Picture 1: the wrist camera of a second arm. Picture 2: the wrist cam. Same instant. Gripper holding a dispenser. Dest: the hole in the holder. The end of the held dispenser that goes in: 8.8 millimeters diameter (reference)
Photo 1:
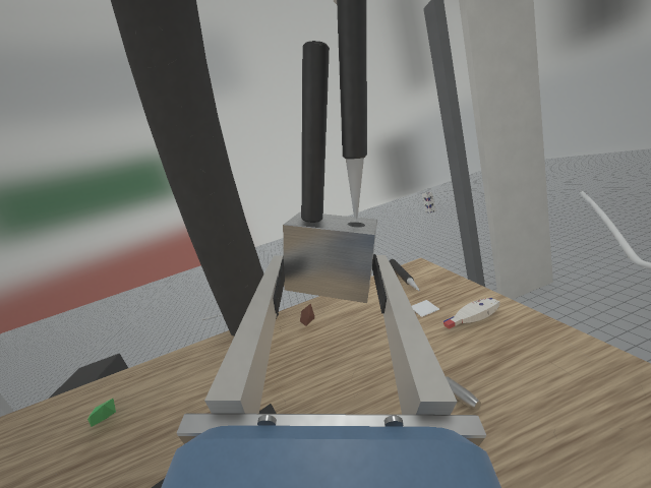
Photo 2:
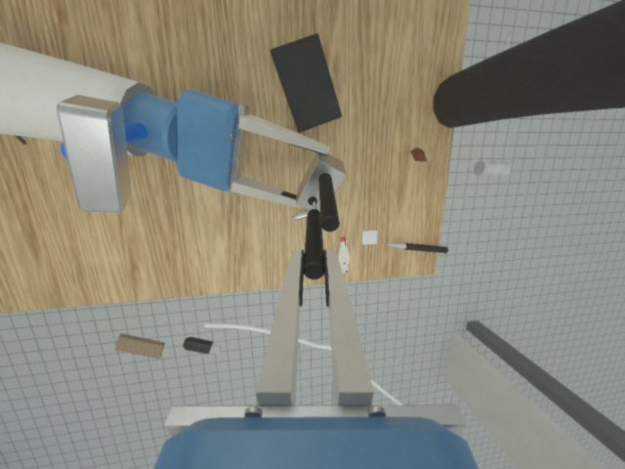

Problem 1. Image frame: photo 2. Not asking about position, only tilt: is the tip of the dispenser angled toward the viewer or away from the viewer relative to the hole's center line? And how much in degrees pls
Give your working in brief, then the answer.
If it were straight, the dispenser would be seen about 26° from end-on
It's seen about 19° from end-on
Its rear end leans 26 - 19 = 7° toward the viewer, so its tip points away from the viewer
Answer: Away, 7°
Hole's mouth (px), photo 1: (356,224)
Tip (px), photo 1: (355,218)
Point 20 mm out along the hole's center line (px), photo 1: (359,185)
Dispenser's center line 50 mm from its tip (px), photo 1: (353,111)
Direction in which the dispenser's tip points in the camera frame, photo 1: [0.06, 0.92, 0.39]
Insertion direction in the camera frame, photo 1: [-0.04, 0.93, 0.36]
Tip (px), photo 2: (314,202)
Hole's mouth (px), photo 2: (312,201)
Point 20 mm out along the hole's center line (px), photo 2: (312,211)
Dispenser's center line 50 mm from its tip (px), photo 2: (314,225)
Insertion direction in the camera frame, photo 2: [0.00, -0.54, 0.84]
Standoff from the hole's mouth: 2.8 mm
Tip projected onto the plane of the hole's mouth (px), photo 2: (314,201)
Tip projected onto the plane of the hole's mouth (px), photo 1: (355,223)
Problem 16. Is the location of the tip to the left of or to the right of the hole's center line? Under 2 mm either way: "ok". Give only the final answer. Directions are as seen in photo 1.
ok
